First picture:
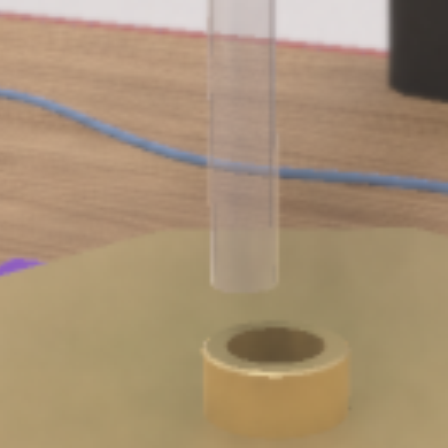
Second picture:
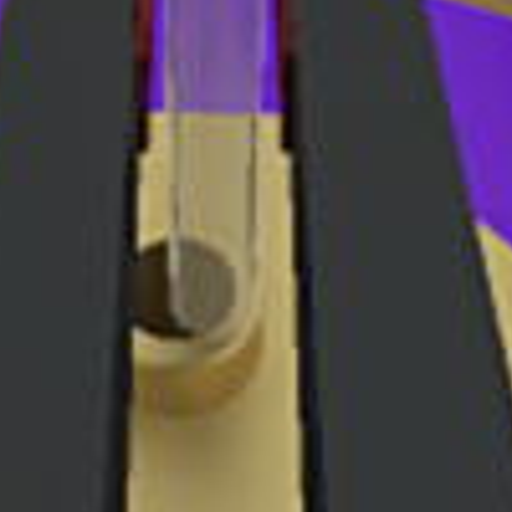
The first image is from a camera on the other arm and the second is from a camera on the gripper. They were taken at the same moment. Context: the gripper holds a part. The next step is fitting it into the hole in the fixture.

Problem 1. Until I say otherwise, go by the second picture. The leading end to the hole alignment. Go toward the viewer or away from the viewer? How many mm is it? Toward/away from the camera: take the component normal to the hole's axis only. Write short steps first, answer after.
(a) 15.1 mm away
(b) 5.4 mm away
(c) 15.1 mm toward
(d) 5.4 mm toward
The second picture: leading end at (213,299), hole at (177,288)
The first picture: leading end at (243,282), hole at (275,345)
Let g be the gap along the axis, d the offset away from the second picture's camera, and s the offset to the right in the second picture
s ≈ 3.4 mm
In the second picture it looks -1.1 mm out along the axis: 0.58 g + 0.82 d - 0.01 s = -1.1
In the first picture it looks 7.3 mm out along the axis: 0.93 g - 0.36 d - 0.02 s = 7.3
Solving: g = 5.8 mm, d = -5.4 mm
Answer: b
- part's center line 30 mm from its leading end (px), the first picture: (241,30)
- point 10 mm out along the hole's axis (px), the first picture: (275,263)
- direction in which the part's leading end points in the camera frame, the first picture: [0.01, 0.96, 0.27]
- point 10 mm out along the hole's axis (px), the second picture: (175,222)
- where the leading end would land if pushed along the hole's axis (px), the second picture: (213,337)
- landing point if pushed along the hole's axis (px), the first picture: (244,329)
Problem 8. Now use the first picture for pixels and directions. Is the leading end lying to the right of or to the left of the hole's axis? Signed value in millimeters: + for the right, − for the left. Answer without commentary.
-3.7
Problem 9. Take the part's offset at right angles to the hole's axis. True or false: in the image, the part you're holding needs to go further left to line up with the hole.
False
